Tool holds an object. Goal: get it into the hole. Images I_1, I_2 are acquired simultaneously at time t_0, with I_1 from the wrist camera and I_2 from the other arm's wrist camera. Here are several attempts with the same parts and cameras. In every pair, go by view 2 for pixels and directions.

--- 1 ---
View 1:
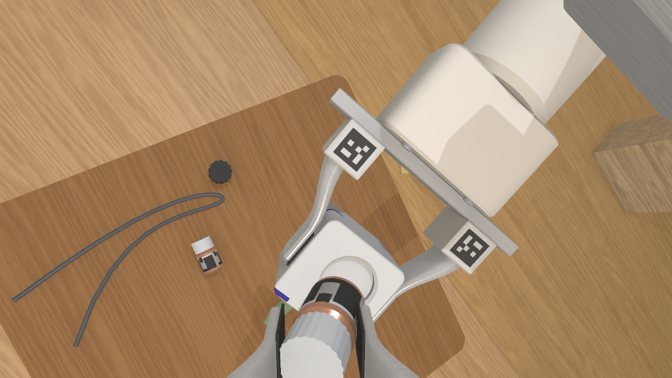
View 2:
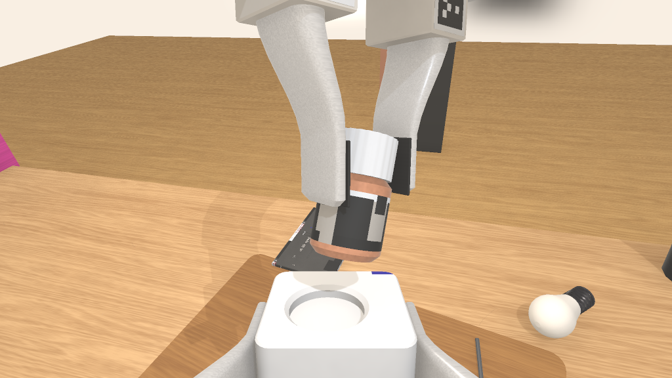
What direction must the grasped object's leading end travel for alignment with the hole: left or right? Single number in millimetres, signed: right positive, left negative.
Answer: -4.9

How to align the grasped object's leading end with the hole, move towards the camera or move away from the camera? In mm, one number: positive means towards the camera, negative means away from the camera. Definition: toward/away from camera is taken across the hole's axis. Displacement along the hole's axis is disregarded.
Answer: 2.9

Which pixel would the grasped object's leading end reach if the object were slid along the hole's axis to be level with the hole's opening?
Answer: (343, 300)

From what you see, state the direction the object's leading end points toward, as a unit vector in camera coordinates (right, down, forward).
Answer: [-0.18, 0.98, -0.04]

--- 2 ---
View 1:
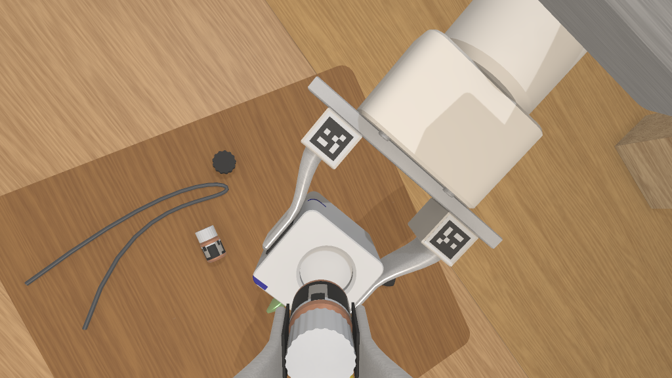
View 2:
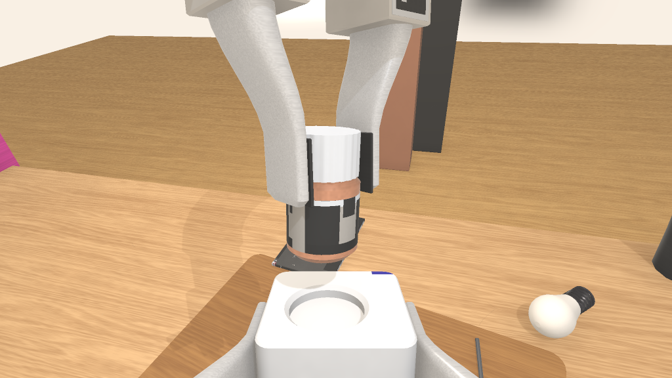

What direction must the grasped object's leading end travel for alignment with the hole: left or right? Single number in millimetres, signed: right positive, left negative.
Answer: 1.3

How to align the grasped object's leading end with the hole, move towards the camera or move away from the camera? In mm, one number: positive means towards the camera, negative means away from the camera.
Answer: 5.6

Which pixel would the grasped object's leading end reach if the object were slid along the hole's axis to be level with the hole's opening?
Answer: (322, 295)

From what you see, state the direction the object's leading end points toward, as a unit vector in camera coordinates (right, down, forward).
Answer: [-0.03, 0.96, 0.28]

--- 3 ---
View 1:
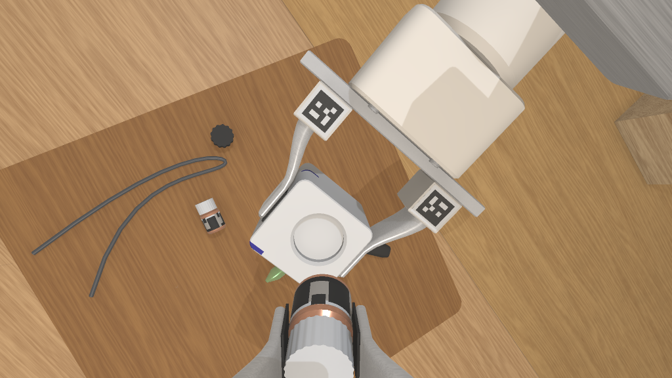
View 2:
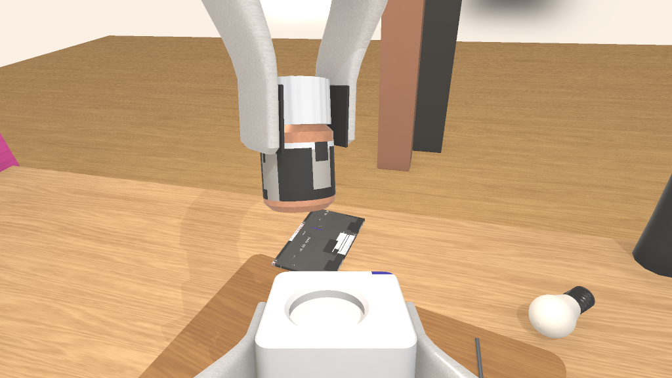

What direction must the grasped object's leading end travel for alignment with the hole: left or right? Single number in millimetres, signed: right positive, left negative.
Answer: 7.3

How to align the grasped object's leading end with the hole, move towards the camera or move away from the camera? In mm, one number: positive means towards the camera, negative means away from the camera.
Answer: 7.3

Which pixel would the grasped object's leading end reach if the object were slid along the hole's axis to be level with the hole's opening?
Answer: (302, 293)

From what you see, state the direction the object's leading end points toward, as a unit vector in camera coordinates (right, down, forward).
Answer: [0.03, 0.99, 0.15]
